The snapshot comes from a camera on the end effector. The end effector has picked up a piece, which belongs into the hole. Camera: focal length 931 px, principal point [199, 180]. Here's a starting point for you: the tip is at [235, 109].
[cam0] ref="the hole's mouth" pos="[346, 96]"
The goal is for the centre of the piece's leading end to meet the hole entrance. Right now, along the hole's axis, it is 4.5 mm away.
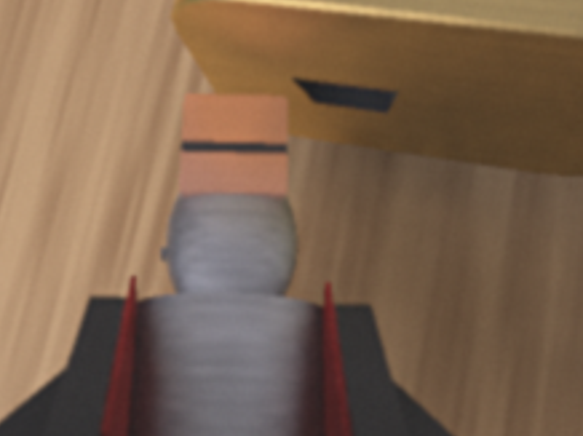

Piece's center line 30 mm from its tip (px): [228, 348]
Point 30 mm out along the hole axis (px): [294, 338]
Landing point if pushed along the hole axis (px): [243, 75]
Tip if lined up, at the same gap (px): [339, 131]

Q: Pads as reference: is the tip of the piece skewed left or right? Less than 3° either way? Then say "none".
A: none

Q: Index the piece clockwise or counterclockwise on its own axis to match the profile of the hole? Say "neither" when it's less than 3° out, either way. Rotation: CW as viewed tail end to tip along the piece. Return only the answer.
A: Counterclockwise

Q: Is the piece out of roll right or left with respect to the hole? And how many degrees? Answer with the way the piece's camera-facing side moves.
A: Right, 12°

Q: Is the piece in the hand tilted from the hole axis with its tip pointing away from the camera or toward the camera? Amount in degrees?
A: Away, 12°

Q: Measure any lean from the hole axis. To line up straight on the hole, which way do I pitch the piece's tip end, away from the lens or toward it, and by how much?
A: Toward the lens, 12°
